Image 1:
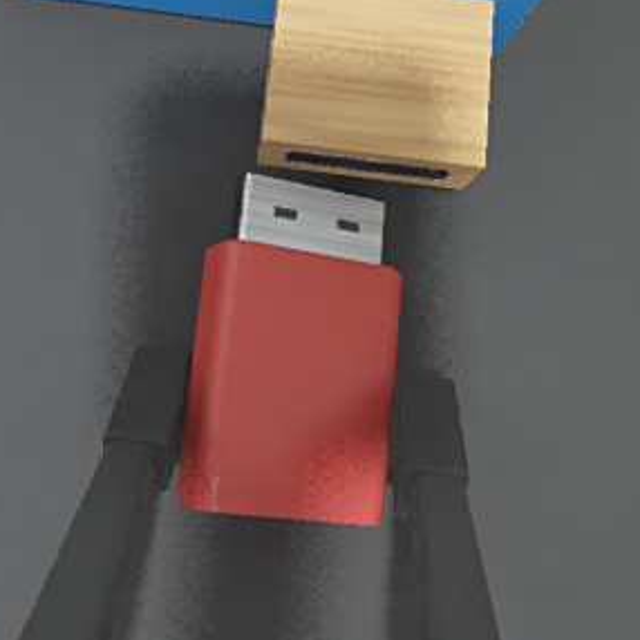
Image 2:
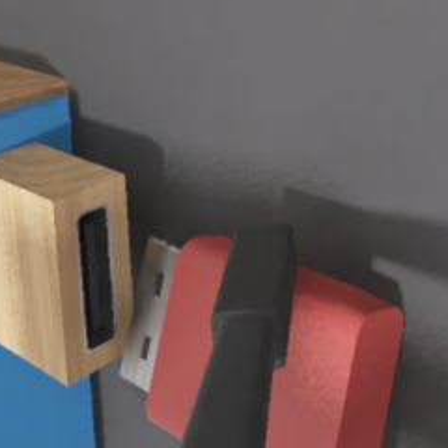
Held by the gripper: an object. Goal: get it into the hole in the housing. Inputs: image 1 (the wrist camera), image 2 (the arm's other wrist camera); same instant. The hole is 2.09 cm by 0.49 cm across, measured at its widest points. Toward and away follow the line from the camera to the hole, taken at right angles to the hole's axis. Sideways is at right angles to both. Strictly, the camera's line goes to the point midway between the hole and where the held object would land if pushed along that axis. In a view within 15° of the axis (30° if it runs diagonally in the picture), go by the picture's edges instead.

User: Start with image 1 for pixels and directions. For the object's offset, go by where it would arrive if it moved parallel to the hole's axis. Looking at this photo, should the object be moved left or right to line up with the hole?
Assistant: It should be moved right.

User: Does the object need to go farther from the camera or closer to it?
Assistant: Closer to the camera, by 5.5 mm.
